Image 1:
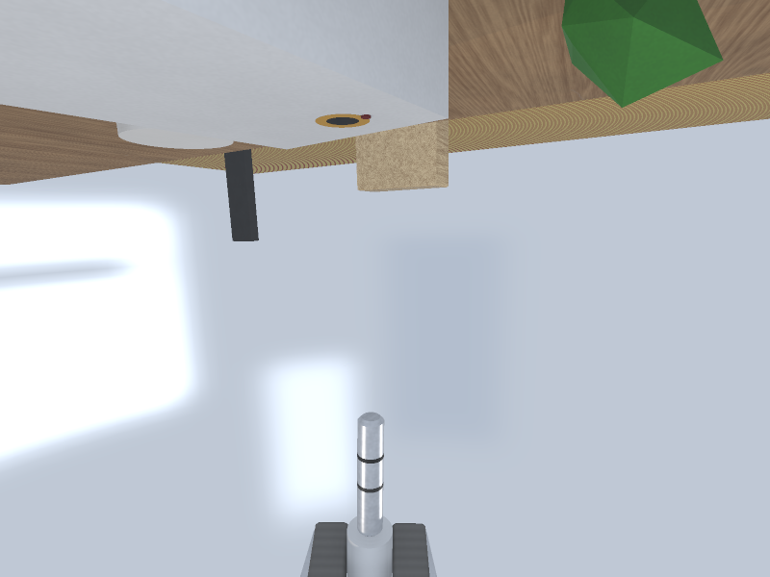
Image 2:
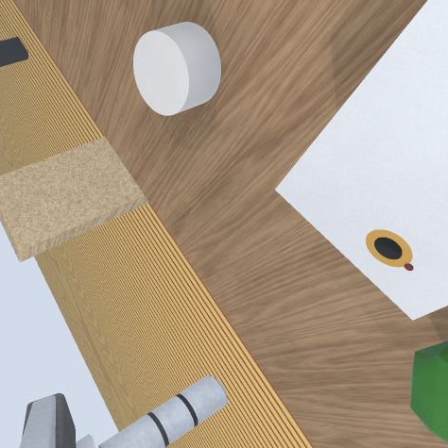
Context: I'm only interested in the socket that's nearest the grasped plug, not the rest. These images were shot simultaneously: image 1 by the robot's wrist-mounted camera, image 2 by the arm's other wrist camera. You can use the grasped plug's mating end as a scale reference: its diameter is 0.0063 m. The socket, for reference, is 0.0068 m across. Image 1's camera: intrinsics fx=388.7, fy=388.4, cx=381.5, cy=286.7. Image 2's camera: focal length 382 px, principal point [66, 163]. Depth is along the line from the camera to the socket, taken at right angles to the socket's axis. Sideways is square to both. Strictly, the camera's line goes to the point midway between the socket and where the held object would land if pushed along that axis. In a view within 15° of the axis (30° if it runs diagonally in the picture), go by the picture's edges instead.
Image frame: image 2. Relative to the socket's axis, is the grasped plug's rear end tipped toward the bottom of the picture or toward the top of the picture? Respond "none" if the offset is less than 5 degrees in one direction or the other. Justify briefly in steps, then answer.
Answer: Tip at [219, 388]
20 mm back along its center line: [144, 437]
If it were straight, that would be at [145, 440]
The difference has a component of 3.1 px toward the top of the picture
At about 6.08 px/mm, that's 3.1 / 6.08 = 0.5 mm
Its rear end leans asin(0.5 / 20) = 1° that way, so its tip points toward the bottom of the picture
Final answer: none

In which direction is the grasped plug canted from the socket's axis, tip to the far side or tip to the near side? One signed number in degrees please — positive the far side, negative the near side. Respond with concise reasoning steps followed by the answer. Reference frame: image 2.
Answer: If it were straight, the grasped plug would be seen about 67° from end-on
It's seen about 65° from end-on
Its rear end leans 67 - 65 = 2° to the near side, so its tip points to the far side
Final answer: 2
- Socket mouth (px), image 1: [342, 121]
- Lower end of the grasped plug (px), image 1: [370, 416]
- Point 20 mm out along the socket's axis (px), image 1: [347, 218]
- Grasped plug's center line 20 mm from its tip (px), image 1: [370, 493]
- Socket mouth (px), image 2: [387, 248]
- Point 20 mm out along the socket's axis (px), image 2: [342, 279]
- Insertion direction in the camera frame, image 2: [0.88, -0.34, 0.33]
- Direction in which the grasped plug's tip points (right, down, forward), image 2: [0.89, -0.30, 0.35]
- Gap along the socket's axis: 65.9 mm
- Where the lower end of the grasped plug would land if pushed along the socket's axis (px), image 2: [395, 260]
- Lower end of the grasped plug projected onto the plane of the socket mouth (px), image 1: [359, 119]

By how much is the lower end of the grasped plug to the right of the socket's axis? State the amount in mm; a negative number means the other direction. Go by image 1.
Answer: 3.6

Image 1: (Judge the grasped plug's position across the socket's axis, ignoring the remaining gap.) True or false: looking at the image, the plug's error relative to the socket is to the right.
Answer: True

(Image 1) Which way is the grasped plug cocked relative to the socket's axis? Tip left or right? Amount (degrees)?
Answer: 2 degrees right

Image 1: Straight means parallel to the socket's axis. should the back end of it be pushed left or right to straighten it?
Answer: right
